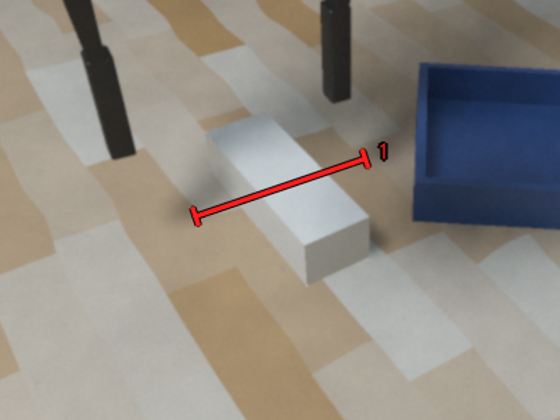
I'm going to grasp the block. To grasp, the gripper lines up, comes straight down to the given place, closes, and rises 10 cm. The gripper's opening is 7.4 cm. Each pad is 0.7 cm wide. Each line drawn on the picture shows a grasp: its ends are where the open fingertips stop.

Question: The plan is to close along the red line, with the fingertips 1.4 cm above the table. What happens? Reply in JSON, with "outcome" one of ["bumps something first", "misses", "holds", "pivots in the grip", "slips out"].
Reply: {"outcome": "holds"}
